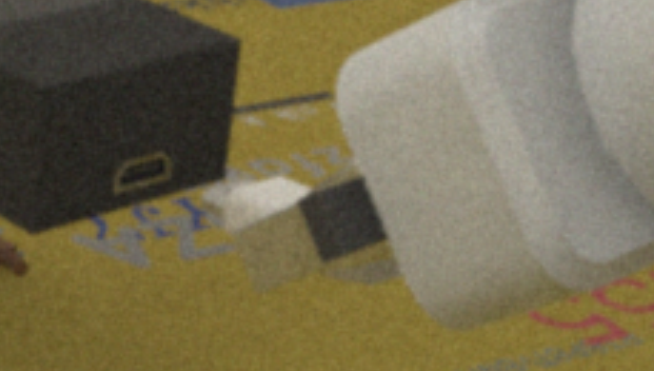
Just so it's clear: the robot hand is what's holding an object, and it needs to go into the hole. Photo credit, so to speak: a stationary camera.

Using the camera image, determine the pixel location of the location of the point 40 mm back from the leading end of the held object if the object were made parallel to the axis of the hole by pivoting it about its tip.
(367,263)
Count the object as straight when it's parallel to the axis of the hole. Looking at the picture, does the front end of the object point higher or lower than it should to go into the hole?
lower
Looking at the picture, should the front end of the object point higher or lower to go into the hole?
higher
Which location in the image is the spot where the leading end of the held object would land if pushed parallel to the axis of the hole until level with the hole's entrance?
(145,152)
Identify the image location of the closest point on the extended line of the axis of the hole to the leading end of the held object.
(223,212)
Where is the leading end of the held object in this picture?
(226,192)
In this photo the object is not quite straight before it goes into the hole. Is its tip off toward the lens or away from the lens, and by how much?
Away from the lens, 6.2°
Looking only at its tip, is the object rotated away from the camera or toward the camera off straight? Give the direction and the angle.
Away from the camera, 6.2°
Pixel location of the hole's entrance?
(143,171)
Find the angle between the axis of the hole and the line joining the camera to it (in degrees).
48.8°
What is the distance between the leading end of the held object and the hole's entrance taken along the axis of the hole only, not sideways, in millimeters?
25 mm
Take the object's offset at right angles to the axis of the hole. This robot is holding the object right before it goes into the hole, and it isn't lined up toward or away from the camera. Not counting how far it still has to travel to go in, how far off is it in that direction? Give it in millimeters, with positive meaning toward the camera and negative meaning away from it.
+2 mm
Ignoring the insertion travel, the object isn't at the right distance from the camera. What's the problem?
It's too close to the camera.
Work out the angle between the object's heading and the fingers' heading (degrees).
33.2°
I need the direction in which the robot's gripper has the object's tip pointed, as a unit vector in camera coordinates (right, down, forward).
[-0.53, -0.30, 0.80]
